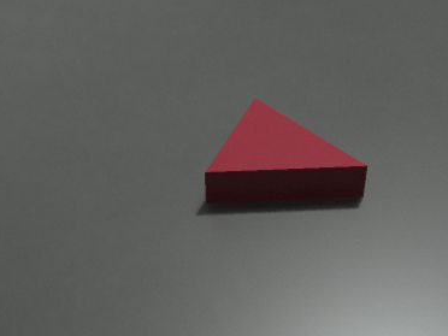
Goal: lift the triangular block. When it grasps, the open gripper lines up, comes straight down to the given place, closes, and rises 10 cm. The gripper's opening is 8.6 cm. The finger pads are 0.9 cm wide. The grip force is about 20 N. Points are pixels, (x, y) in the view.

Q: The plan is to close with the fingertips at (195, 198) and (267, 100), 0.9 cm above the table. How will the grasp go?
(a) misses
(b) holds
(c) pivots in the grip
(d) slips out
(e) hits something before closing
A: b
